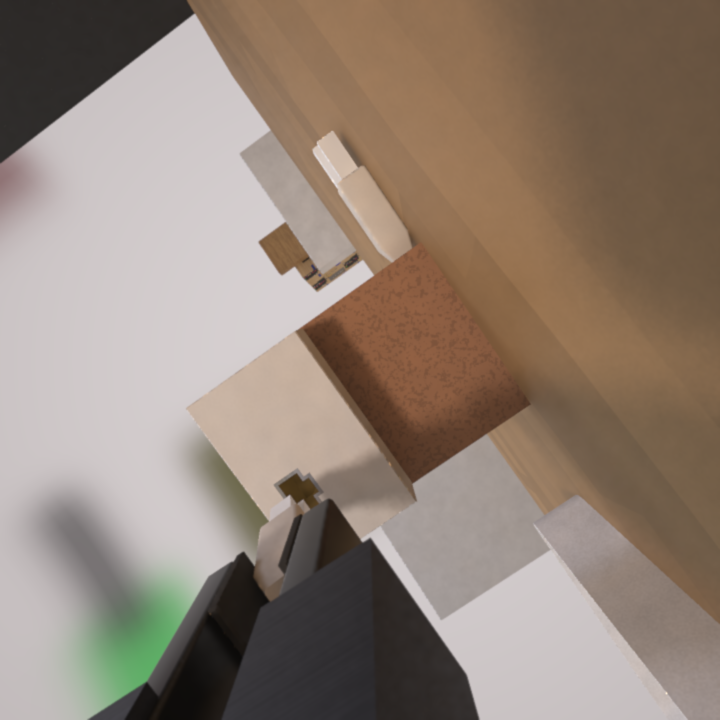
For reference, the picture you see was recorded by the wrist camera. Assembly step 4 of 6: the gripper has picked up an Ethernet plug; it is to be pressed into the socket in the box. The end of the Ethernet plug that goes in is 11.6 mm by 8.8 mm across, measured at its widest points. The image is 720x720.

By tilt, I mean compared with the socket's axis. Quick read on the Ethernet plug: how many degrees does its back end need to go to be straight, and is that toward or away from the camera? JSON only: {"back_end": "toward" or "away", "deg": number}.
{"back_end": "away", "deg": 9}
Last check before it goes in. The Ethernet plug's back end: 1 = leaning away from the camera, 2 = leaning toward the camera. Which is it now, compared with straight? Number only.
2
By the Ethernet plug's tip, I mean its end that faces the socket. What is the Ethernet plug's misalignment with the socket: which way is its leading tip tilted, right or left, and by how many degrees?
Left, 7 degrees
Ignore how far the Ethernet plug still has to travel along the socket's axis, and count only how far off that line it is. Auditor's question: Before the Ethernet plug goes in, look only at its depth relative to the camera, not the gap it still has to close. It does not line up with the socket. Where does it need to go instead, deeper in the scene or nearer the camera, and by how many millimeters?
Nearer the camera, 1 mm
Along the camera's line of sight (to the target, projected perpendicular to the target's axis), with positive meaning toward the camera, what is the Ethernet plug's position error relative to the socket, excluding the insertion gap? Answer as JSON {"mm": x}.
{"mm": -1}
